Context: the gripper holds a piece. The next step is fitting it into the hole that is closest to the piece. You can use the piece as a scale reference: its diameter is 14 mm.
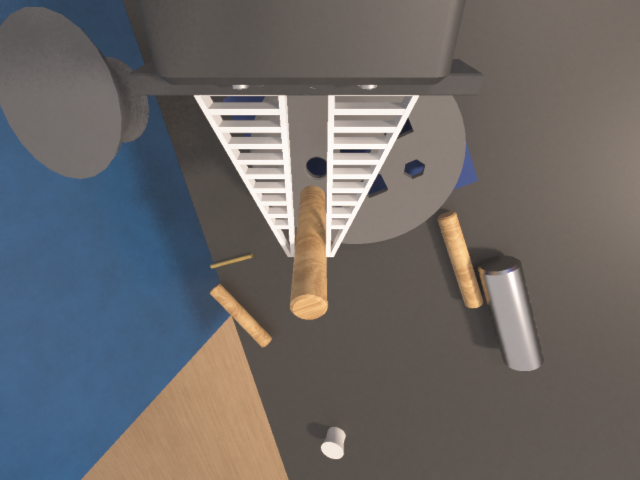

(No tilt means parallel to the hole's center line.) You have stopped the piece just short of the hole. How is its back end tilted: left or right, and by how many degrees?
Right, 5.1°
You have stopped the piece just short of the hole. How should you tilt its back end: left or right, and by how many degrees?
Left, 5.1°
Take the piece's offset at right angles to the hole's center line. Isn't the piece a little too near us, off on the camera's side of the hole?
Yes
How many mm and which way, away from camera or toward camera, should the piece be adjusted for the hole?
2.7 mm away from the camera.
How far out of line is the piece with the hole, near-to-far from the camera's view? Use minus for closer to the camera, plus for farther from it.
-2.7 mm
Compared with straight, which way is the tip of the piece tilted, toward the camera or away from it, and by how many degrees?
Away from the camera, 3.1°
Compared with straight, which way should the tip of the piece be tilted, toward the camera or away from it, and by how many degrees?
Toward the camera, 3.1°
